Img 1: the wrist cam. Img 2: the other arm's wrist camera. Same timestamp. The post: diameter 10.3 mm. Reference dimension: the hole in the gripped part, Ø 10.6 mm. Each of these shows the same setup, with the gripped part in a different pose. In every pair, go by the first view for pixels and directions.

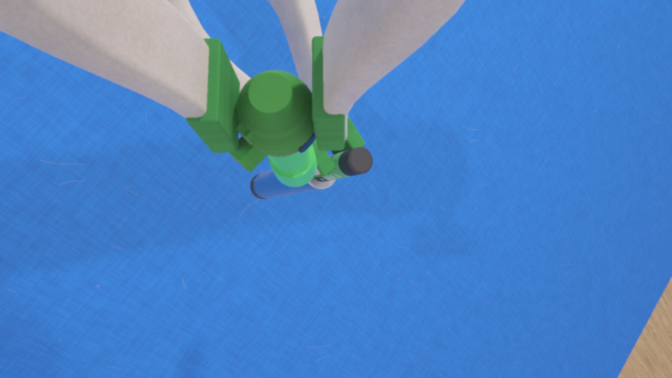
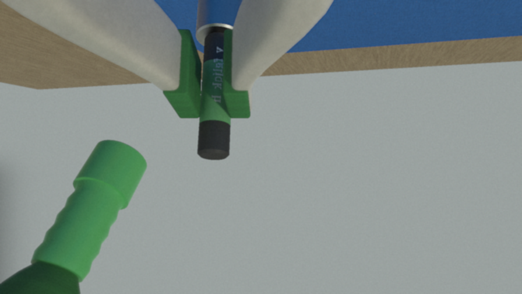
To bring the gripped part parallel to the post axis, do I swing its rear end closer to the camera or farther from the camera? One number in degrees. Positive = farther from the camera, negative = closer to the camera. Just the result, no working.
19
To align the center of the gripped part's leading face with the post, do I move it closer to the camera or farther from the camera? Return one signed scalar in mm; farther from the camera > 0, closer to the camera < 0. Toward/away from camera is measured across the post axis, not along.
27.3
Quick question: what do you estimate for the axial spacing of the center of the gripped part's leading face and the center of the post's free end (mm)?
4.5 mm

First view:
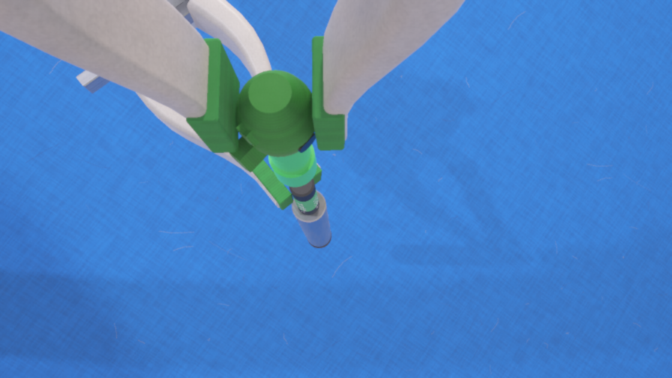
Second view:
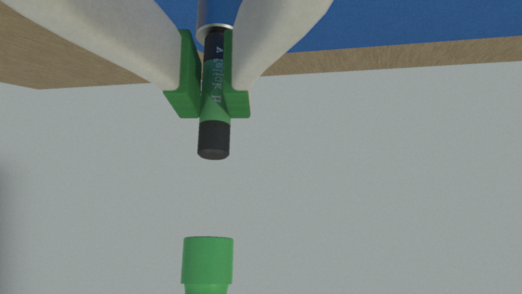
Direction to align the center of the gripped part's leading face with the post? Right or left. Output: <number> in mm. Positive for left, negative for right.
0.0
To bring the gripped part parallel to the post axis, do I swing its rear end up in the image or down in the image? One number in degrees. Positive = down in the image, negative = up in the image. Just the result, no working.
0
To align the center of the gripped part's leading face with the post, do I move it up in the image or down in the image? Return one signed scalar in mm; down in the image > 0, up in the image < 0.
0.0
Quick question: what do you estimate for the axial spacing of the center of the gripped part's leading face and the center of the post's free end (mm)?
25.7 mm

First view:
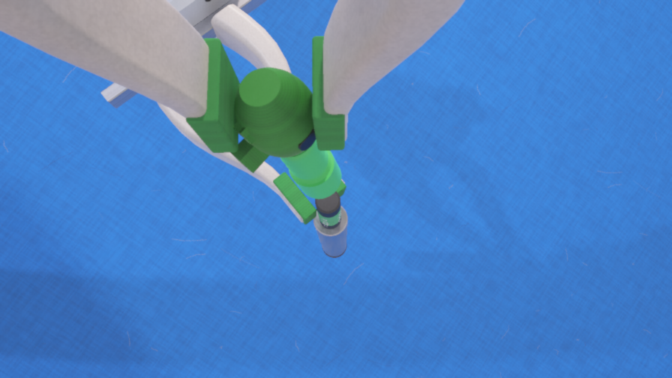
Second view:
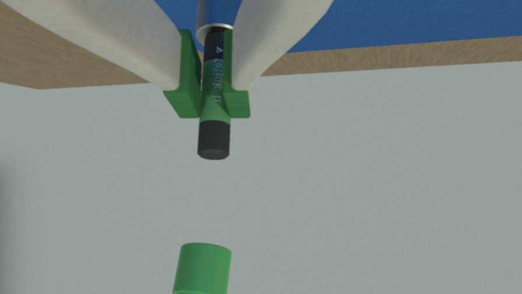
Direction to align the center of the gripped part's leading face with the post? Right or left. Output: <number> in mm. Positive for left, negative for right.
-1.6
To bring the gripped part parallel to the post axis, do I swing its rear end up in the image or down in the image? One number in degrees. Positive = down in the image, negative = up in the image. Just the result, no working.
6
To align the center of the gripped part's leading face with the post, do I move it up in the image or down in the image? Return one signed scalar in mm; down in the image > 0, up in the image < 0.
1.7
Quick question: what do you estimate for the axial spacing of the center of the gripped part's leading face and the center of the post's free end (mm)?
29.1 mm

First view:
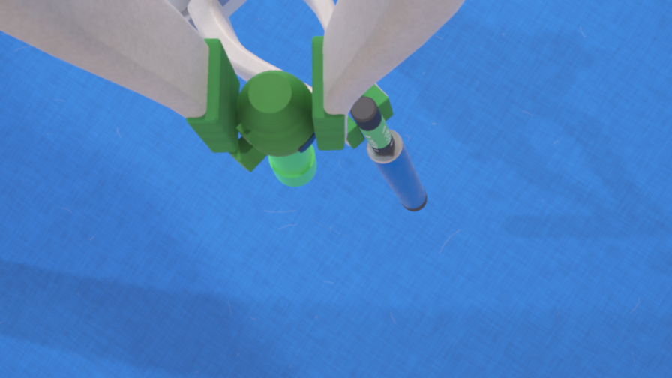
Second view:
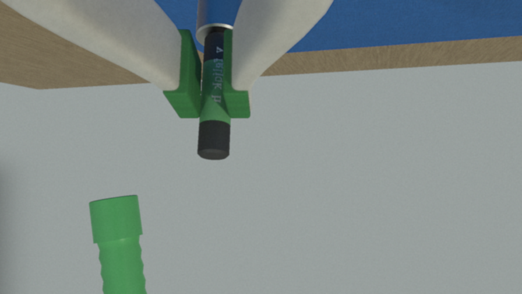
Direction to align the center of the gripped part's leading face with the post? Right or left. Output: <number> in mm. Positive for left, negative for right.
-21.4
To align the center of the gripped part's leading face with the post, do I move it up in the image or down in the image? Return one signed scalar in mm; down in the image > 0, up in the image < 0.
-24.6
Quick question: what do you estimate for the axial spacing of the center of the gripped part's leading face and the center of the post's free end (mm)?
13.0 mm
